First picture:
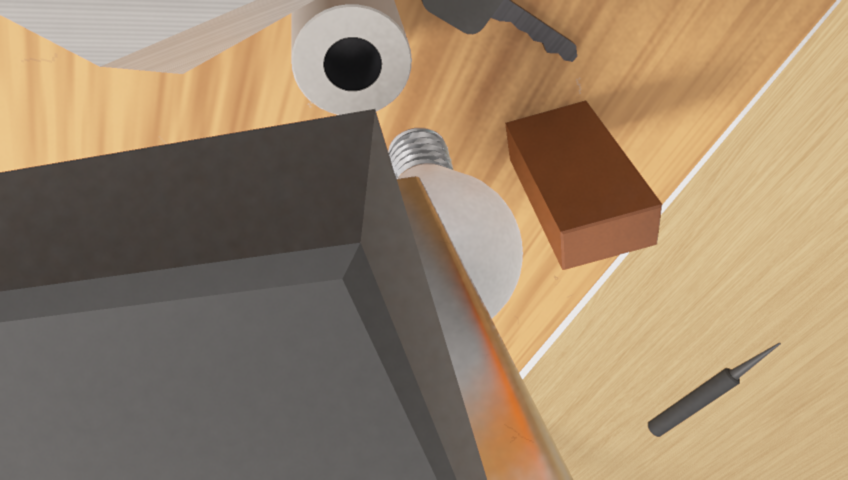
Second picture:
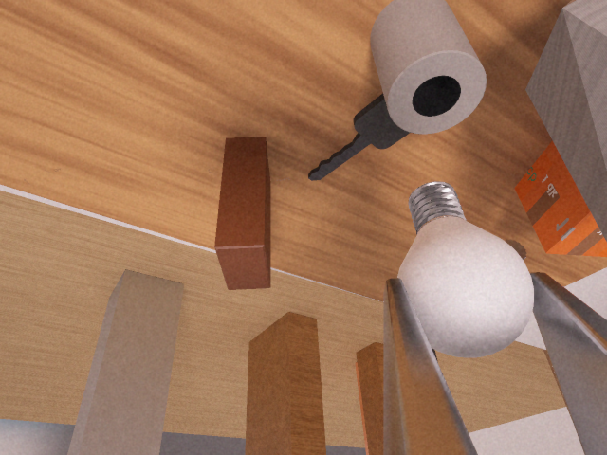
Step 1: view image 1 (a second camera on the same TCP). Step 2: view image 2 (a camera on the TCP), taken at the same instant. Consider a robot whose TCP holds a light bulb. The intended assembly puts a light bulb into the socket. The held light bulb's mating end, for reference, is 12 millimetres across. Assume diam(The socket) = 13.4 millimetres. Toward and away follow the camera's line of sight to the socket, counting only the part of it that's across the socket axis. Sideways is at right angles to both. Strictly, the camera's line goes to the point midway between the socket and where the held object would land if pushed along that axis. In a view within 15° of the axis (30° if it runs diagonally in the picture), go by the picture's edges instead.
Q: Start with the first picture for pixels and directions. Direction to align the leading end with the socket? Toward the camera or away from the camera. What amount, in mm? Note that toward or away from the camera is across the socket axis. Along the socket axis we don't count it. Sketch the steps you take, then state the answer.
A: The first picture: leading end at (417, 151), socket at (352, 65)
The second picture: leading end at (431, 196), socket at (436, 96)
Let g be the gap along the axis, d the offset away from the first picture's camera, and s the offset to the right in the first picture
s ≈ 9.2 mm
In the first picture it looks 17.7 mm out along the axis: 0.45 g + 0.89 d - 0.07 s = 17.7
In the second picture it looks 22.1 mm out along the axis: 0.64 g - 0.43 d + 0.64 s = 22.1
Solving: g = 29.2 mm, d = 5.8 mm
=> 5.8 mm toward

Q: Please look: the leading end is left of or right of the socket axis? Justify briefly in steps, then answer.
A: Leading end at (417, 151), socket at (352, 65)
Gap along the axis ≈ 29.2 mm
Pushed straight in, it lands at (396, 78)
Its miss has a component of 39.9 px right
Scale that way ≈ 4.35 px/mm
Offset = 39.9 / 4.35 = 9.2 mm
=> right

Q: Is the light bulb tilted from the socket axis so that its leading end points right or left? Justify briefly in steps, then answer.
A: Leading end at (417, 151)
10 mm back along its center line: (424, 183)
If it were straight, that would be at (426, 182)
The difference has a component of 2.2 px left
At about 5.44 px/mm, that's 2.2 / 5.44 = 0.4 mm
Its rear end leans asin(0.4 / 10) = 2° that way, so its leading end points right
=> right

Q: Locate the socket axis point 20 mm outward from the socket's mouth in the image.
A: (360, 111)

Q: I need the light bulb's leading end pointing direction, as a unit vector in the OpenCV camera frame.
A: [-0.13, -0.70, 0.70]

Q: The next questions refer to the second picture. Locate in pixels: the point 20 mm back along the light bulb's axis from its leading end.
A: (451, 261)

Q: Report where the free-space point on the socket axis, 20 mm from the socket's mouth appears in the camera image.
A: (455, 144)

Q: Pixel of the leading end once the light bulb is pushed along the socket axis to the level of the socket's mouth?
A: (408, 123)
